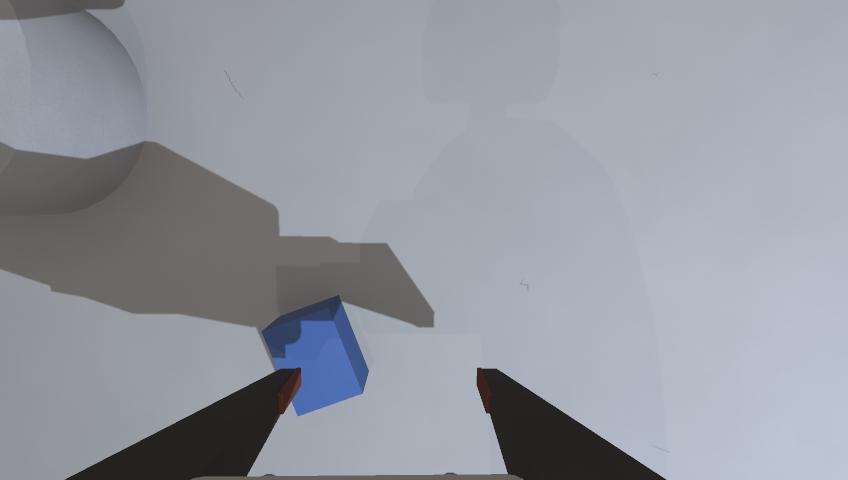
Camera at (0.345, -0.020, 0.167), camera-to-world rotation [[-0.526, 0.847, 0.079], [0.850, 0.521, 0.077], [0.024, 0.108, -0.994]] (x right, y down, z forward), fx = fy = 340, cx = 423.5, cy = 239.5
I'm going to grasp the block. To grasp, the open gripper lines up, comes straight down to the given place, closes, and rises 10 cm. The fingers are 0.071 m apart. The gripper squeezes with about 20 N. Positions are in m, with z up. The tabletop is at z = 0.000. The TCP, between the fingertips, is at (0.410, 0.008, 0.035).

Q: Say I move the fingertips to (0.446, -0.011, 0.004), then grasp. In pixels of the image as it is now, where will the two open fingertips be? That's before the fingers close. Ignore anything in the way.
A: (253, 385) and (396, 385)

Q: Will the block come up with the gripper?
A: No.
